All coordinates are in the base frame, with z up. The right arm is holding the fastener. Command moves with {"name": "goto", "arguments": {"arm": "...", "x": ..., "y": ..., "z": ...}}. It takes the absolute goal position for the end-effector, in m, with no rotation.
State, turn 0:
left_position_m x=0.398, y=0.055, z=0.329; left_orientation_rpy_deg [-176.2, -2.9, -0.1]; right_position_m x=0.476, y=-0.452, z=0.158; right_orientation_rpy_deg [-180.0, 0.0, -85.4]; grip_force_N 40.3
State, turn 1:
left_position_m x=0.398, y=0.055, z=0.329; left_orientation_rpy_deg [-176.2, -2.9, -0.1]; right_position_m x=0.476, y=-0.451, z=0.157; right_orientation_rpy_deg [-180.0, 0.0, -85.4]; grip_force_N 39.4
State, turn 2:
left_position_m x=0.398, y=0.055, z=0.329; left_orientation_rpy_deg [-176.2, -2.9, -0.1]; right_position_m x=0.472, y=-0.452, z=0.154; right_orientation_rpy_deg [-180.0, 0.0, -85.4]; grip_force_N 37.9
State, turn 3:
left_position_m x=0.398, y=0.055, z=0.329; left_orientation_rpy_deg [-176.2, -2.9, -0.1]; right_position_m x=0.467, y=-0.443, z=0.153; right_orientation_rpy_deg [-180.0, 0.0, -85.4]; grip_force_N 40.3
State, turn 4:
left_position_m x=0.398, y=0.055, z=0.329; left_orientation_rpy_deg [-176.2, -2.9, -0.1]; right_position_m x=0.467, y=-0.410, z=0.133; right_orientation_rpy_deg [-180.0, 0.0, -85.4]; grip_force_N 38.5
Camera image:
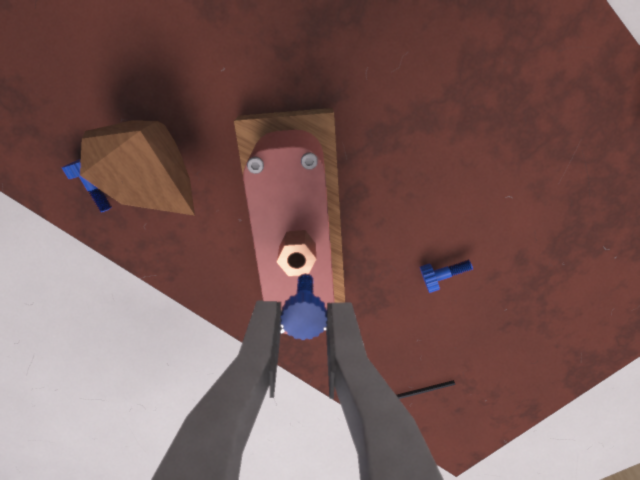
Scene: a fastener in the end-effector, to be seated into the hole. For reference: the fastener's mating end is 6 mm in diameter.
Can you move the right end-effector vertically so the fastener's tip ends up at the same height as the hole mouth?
{"name": "goto", "arguments": {"arm": "right", "x": 0.467, "y": -0.410, "z": 0.124}}
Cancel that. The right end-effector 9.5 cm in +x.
{"name": "goto", "arguments": {"arm": "right", "x": 0.562, "y": -0.410, "z": 0.133}}
